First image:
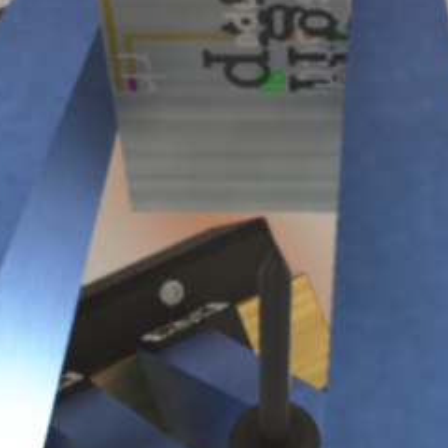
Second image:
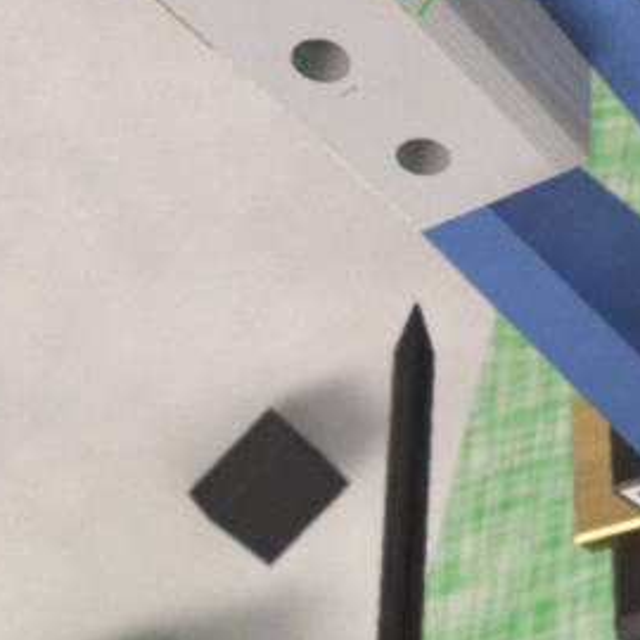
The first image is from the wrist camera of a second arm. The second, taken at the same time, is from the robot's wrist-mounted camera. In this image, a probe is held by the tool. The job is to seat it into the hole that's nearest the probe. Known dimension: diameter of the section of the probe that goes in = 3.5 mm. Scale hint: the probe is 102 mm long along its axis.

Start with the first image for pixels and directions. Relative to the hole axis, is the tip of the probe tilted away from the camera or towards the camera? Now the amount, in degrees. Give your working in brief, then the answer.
Tip at x=275, y=246
30 mm back along its center line: x=274, y=398
If it were straight, that would be at x=287, y=418
The difference has a component of 20.5 px away from the camera
At about 7.82 px/mm, that's 20.5 / 7.82 = 2.6 mm
Its back end leans asin(2.6 / 30) = 5° that way, so its tip points towards the camera
So: towards, 5°

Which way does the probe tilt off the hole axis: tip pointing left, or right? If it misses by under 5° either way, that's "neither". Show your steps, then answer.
Tip at x=275, y=246
30 mm back along its center line: x=274, y=398
If it were straight, that would be at x=287, y=418
The difference has a component of 11.9 px left
At about 8.79 px/mm, that's 11.9 / 8.79 = 1.4 mm
Its back end leans asin(1.4 / 30) = 3° that way, so its tip points right
So: neither
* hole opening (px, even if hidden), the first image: x=268, y=143
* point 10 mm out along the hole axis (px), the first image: x=273, y=215
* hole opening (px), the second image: x=423, y=157
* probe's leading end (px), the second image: x=416, y=304
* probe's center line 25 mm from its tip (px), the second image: x=403, y=564
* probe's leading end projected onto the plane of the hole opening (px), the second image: x=423, y=157
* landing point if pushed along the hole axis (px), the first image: x=268, y=143
